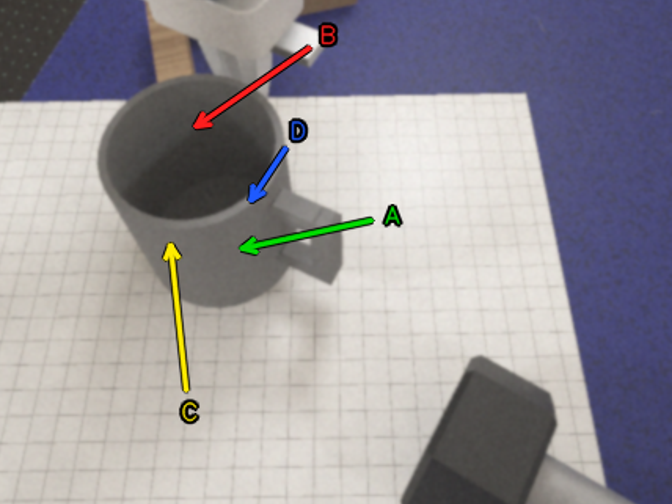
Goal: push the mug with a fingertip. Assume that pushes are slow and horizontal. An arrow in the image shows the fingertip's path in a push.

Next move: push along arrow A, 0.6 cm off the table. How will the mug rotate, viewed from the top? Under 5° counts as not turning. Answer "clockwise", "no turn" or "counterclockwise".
clockwise
